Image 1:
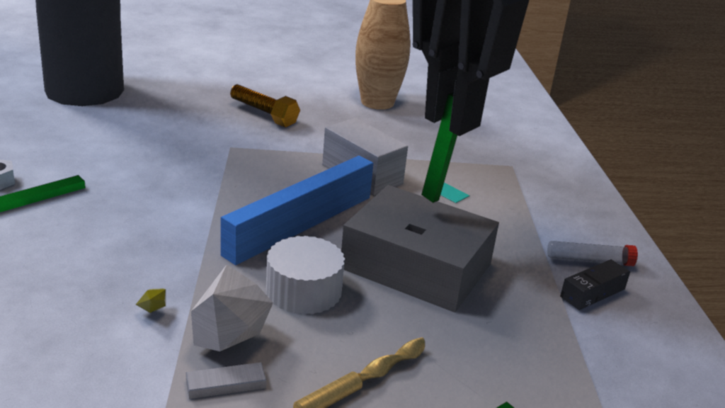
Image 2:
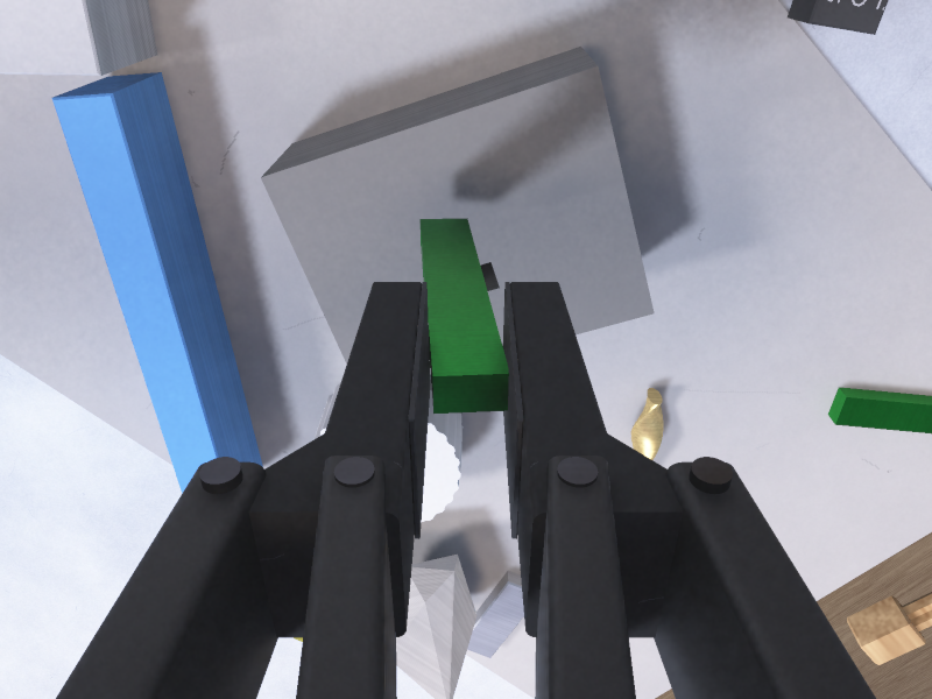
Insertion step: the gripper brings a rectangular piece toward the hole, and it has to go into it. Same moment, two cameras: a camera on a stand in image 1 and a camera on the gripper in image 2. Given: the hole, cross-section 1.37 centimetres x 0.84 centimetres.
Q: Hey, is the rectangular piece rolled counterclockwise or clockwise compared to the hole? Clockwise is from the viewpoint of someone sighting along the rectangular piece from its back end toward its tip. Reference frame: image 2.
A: clockwise
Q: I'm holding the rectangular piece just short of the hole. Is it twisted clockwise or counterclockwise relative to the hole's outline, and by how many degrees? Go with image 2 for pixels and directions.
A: Clockwise, 18 degrees.
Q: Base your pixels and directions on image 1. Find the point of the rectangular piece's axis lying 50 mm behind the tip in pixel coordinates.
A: [446, 138]
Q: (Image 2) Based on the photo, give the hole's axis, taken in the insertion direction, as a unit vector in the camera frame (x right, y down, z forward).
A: [0.02, -0.48, 0.87]
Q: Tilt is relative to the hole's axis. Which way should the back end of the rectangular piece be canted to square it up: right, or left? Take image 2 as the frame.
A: It should be canted left.
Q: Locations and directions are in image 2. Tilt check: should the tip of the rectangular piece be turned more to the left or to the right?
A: right
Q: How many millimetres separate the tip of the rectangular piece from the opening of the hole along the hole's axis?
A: 16 mm
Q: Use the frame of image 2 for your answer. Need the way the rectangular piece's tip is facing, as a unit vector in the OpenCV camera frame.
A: [-0.08, -0.45, 0.89]
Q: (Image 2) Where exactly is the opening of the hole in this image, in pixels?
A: [472, 281]
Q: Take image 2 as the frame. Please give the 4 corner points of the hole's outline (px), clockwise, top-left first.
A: [445, 275], [491, 261], [499, 287], [454, 300]
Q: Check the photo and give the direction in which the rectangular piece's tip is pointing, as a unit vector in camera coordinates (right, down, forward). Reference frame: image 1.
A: [-0.18, 0.82, 0.54]
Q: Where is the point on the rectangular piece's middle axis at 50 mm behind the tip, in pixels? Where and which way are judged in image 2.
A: [457, 310]
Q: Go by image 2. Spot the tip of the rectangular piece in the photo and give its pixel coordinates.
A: [443, 231]
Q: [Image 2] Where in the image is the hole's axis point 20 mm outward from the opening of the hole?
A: [471, 312]
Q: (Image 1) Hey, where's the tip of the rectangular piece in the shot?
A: [430, 197]
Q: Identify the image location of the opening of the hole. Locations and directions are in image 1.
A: [415, 229]
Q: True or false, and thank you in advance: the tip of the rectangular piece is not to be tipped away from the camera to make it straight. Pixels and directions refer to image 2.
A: True
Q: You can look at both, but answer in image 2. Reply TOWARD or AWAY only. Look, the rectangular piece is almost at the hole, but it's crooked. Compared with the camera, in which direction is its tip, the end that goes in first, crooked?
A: AWAY
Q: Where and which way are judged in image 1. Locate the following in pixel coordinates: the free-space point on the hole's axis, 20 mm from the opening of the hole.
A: [418, 205]
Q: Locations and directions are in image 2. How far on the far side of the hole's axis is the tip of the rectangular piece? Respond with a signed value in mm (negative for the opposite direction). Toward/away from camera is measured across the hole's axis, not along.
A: -20
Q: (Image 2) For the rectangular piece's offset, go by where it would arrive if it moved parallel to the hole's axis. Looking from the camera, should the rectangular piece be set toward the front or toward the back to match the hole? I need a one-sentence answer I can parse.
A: It should be set toward the back.
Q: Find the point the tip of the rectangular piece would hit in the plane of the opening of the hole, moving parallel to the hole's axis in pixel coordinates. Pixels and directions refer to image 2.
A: [446, 211]
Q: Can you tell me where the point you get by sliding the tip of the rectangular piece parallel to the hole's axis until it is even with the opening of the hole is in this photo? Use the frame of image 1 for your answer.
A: [427, 215]
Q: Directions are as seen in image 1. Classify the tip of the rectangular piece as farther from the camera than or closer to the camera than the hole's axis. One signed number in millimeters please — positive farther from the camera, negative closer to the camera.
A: 21
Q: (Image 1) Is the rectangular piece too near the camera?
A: No
